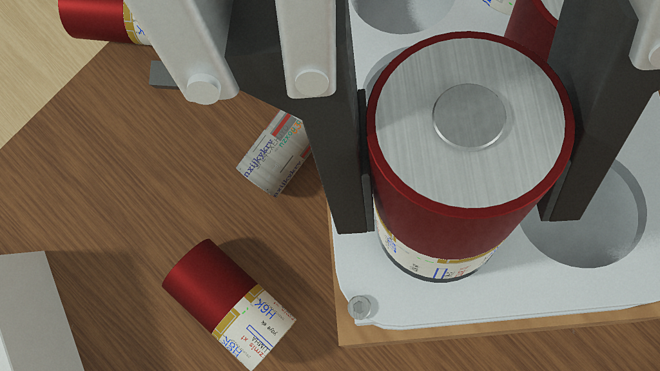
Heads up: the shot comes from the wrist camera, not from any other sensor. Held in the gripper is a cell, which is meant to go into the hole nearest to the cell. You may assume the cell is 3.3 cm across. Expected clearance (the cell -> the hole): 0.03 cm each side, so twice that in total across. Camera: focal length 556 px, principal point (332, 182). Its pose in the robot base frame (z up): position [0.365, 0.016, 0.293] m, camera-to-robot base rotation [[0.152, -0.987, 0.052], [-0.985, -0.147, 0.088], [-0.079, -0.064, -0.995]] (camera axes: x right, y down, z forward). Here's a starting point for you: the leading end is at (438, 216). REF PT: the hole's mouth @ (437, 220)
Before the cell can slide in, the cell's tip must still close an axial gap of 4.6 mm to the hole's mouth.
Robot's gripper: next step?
It's lined up and straight, so push it straight in.
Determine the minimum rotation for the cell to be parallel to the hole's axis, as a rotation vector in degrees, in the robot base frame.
[0, -1, 0]
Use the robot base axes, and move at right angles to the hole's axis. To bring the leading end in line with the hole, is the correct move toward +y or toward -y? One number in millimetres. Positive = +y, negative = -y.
0.0
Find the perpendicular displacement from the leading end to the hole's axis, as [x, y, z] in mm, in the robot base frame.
[0.0, 0.0, 0.0]
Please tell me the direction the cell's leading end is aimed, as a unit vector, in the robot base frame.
[-0.24, -0.07, -0.97]
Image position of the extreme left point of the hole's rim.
(375, 222)
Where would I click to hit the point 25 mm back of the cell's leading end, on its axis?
(447, 187)
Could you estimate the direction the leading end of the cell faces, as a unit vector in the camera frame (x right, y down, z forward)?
[0.10, 0.31, 0.94]
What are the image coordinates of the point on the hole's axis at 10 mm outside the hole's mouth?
(440, 211)
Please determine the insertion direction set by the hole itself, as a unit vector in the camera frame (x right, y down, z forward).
[0.10, 0.30, 0.95]
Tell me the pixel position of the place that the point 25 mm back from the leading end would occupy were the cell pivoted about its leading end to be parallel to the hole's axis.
(447, 188)
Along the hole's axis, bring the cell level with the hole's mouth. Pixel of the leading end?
(437, 220)
